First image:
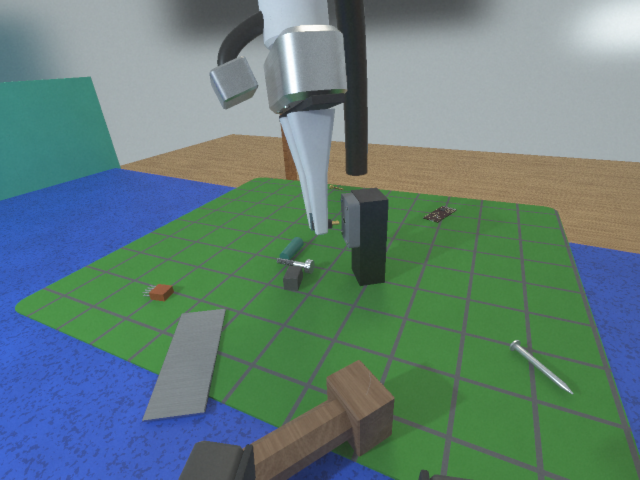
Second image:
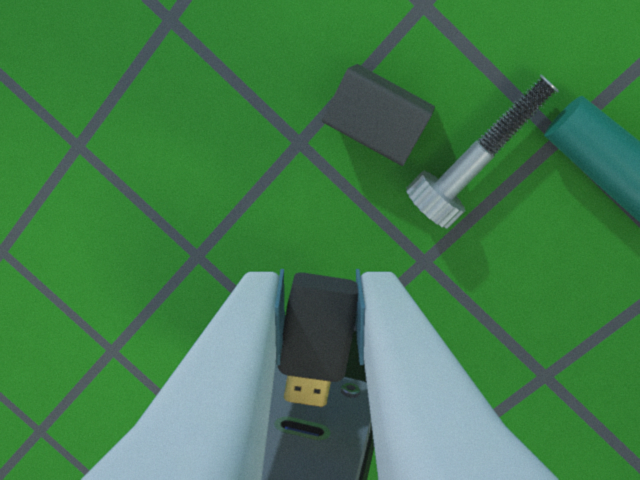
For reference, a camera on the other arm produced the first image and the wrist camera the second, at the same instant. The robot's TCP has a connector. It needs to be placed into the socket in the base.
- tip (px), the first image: [338, 222]
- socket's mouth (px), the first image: [344, 220]
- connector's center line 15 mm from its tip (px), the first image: [322, 224]
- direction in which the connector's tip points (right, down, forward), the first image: [0.99, -0.12, 0.08]
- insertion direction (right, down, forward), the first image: [0.98, -0.12, 0.13]
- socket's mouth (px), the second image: [302, 428]
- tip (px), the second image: [304, 401]
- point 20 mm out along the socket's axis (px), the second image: [314, 336]
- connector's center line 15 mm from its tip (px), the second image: [317, 331]
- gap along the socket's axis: 5.3 mm
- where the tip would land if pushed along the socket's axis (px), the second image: [301, 424]
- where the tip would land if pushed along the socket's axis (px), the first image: [344, 221]

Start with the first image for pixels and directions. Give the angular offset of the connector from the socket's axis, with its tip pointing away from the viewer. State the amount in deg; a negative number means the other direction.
-2

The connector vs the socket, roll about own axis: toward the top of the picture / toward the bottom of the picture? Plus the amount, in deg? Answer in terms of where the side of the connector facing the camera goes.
12° up

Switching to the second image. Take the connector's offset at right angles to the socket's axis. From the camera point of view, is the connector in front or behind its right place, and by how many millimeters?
Behind, 1.2 mm
